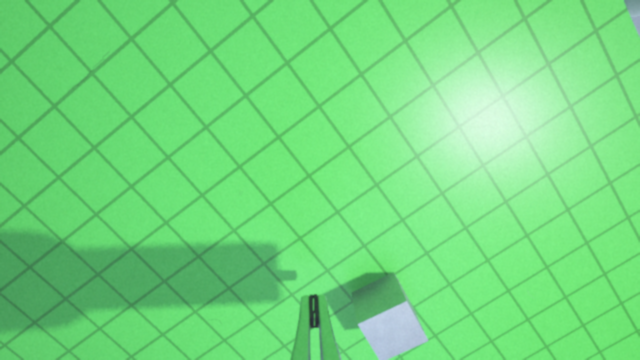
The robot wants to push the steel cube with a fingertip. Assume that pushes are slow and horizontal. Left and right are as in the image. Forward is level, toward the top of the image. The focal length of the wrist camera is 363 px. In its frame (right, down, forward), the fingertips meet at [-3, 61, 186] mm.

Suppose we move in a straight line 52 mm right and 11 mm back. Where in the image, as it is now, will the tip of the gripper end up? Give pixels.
[411, 314]

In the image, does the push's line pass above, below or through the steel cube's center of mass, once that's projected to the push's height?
Above it

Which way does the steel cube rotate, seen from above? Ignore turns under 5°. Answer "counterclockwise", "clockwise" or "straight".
clockwise

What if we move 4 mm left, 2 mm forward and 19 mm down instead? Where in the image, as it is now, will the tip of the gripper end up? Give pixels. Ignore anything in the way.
[305, 275]

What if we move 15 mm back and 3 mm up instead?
[313, 326]

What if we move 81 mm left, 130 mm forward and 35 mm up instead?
[49, 9]
